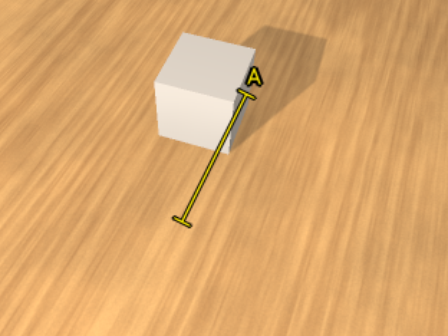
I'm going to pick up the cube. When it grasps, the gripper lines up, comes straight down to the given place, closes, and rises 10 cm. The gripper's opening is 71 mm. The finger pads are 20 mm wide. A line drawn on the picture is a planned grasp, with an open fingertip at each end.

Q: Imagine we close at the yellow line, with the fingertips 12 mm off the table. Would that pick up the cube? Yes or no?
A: No
